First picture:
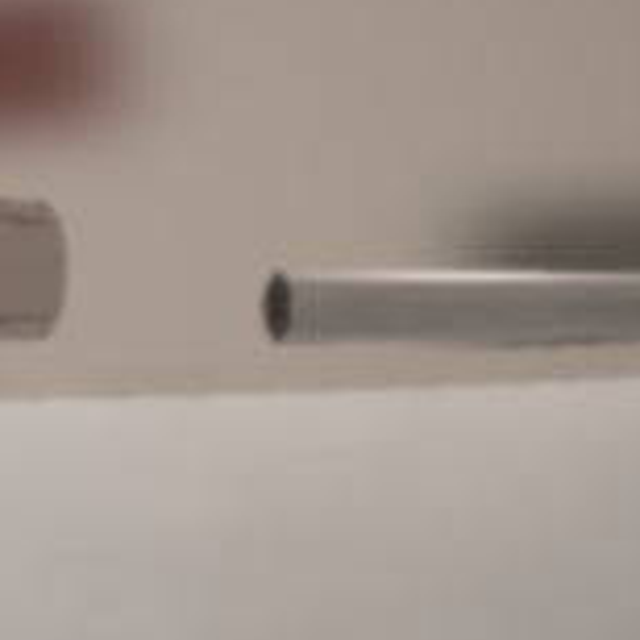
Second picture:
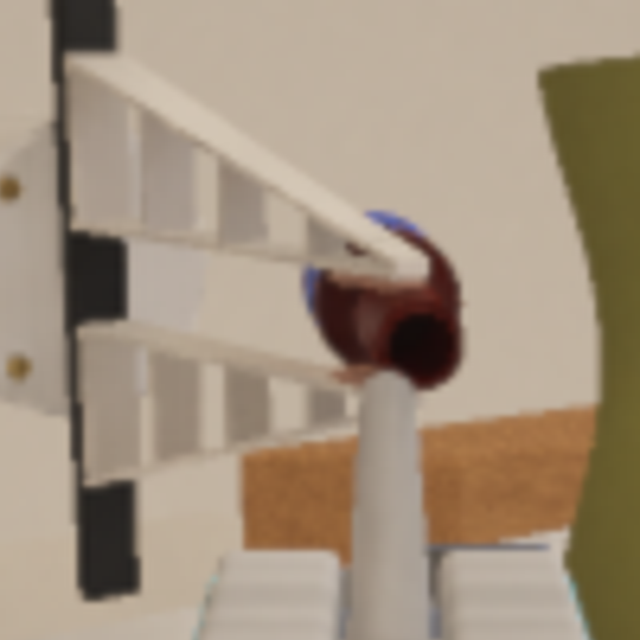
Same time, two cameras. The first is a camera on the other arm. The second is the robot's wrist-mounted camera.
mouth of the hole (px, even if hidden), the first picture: (42, 270)
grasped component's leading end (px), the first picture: (277, 307)
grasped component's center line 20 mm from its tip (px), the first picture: (432, 307)
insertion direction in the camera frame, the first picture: [-0.94, 0.00, -0.34]
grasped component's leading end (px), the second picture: (387, 399)
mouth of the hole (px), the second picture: (420, 346)
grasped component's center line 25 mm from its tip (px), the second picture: (387, 434)
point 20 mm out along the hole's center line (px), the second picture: (437, 368)
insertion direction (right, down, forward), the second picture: [-0.11, -0.32, 0.94]
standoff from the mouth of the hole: 24 mm
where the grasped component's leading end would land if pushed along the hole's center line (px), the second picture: (370, 370)
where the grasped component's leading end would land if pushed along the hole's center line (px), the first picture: (70, 307)
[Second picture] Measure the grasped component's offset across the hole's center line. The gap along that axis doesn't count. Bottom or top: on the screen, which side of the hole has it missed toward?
bottom
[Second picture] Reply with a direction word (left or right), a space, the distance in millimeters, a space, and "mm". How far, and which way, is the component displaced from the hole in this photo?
left 8 mm
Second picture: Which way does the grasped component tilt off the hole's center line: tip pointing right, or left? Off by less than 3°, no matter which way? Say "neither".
right
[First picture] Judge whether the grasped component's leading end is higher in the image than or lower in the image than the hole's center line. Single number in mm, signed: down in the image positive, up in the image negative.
4
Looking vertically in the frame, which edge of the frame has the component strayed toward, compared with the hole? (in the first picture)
The bottom edge
